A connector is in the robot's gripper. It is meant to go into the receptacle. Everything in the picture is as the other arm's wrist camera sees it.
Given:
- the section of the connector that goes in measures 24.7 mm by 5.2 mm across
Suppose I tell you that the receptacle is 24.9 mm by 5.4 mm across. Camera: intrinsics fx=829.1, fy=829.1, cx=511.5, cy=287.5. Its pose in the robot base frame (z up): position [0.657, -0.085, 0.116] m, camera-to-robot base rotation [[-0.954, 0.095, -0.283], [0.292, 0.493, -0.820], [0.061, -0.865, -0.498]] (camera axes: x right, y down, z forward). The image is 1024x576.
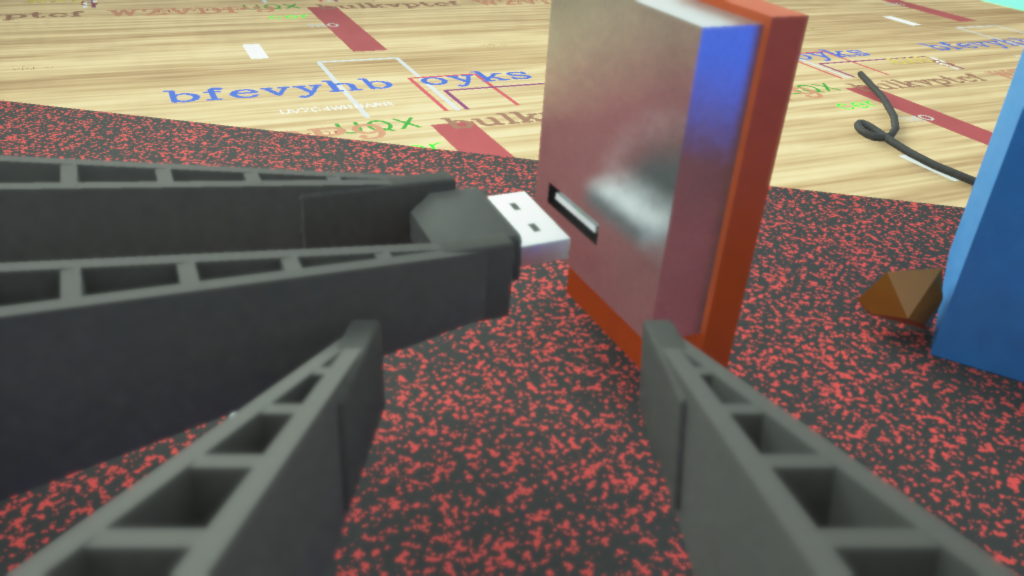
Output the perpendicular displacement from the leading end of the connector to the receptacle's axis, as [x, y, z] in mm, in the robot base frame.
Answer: [0.5, -3.9, -0.2]

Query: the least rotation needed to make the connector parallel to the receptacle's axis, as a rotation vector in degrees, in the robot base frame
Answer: [0, -2, 2]

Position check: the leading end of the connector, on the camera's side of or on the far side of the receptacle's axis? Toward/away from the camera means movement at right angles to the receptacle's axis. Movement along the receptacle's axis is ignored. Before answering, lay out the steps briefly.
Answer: Leading end at (546, 223), receptacle at (571, 212)
Gap along the axis ≈ 8.8 mm
Pushed straight in, it lands at (579, 218)
Its miss has a component of 7.1 px towards the camera
Scale that way ≈ 2.01 px/mm
Offset = 7.1 / 2.01 = 3.5 mm
Answer: camera's side

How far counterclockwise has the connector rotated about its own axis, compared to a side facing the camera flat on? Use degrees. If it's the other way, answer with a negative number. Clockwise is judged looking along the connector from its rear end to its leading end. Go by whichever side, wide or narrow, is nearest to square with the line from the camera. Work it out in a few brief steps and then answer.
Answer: Across its leading end, its midline runs from (545, 233) to (546, 213)
Square to the camera, that would run from (547, 234) to (544, 212)
So it's rolled about 30° clockwise
Answer: -30

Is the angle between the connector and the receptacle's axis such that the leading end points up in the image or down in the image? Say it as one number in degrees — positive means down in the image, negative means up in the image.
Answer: -1

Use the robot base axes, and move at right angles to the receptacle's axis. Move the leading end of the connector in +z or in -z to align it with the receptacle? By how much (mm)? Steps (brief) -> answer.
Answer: Move down in the image ≈ -1.7 mm, along [-0.06, 0.46, -0.88]
Move away from the camera ≈ 3.6 mm, along [0.11, -0.88, -0.47]
z: -1.7 × -0.88 + 3.6 × -0.47 = -0.2 mm
Answer: -z, 0.2 mm

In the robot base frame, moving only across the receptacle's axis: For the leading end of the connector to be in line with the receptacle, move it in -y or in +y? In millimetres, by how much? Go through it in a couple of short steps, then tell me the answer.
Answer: Move down in the image ≈ -1.7 mm, along [-0.06, 0.46, -0.88]
Move away from the camera ≈ 3.6 mm, along [0.11, -0.88, -0.47]
y: -1.7 × 0.46 + 3.6 × -0.88 = -4.0 mm
Answer: -y, 4.0 mm

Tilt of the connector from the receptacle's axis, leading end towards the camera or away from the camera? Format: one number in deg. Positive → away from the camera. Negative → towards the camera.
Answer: -2

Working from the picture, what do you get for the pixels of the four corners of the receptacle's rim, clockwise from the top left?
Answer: (549, 181), (599, 224), (596, 245), (547, 202)

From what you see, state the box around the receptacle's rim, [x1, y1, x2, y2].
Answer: [547, 181, 599, 245]

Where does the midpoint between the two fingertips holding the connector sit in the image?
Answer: (476, 239)

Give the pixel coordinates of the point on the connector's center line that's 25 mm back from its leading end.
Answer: (441, 240)

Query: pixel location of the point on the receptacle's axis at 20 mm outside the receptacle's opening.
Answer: (493, 223)

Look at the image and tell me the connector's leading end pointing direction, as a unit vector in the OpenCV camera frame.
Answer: [0.92, -0.17, 0.35]

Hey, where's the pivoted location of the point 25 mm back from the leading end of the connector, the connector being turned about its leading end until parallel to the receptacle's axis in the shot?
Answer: (442, 238)
